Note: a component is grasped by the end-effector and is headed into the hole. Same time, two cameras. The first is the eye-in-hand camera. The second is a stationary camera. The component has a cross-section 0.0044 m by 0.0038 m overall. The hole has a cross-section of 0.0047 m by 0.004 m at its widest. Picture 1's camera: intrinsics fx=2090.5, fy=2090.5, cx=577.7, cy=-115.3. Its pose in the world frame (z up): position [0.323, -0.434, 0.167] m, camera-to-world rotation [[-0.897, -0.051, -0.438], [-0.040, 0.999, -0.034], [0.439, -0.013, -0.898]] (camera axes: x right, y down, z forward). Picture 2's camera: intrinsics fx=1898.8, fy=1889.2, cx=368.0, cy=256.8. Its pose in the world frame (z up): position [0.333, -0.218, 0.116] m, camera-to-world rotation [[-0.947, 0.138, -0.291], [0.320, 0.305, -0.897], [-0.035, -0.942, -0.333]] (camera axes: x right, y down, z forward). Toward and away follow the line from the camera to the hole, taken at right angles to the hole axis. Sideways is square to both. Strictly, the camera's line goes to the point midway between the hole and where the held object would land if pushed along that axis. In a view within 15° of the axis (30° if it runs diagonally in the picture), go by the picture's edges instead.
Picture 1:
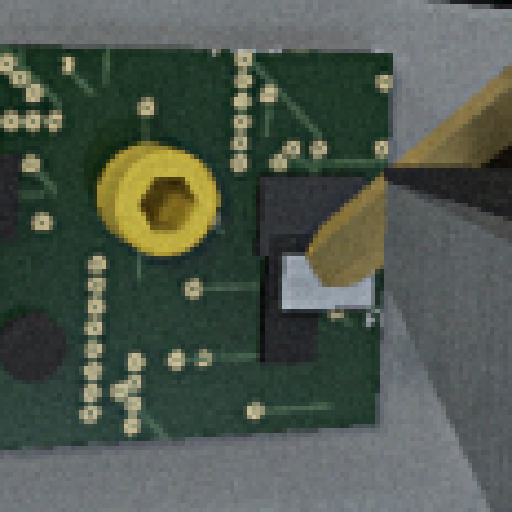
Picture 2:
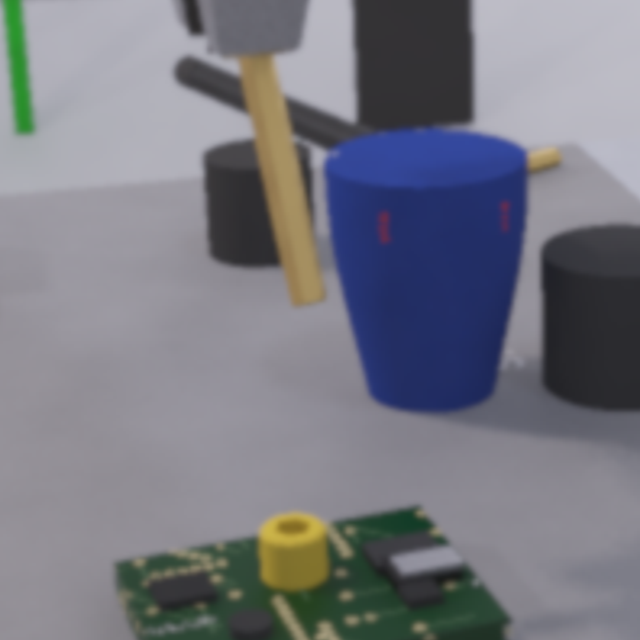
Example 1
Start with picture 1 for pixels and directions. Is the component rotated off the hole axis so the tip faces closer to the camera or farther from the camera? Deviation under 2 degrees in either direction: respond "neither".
Farther
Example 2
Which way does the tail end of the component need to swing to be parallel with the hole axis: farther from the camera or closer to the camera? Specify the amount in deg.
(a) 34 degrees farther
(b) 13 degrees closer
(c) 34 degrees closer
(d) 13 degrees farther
d
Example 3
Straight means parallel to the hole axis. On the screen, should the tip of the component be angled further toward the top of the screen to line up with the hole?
Yes
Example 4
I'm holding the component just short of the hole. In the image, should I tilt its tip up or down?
Up
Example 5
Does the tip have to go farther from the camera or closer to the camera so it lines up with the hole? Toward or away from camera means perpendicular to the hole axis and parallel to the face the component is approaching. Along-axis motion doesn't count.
Closer
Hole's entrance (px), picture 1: (168, 204)
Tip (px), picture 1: (336, 257)
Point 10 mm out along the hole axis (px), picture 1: (205, 221)
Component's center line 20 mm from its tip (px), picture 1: (428, 185)
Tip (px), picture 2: (310, 304)
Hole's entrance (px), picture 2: (292, 527)
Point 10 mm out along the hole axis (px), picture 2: (288, 451)
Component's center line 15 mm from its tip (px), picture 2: (282, 176)
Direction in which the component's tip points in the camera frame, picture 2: [0.21, 0.98, 0.03]
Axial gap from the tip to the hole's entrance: 28.0 mm
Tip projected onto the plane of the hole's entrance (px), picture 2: (320, 522)
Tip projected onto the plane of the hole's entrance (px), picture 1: (213, 203)
